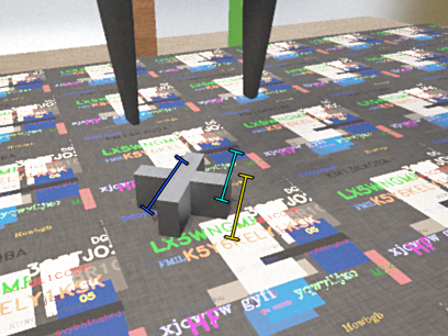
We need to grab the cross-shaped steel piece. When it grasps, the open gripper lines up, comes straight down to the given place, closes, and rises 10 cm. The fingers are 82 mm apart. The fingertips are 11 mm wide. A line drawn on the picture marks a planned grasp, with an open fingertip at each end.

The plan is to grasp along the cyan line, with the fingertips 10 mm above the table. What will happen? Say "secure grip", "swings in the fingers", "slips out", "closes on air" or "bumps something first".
bumps something first
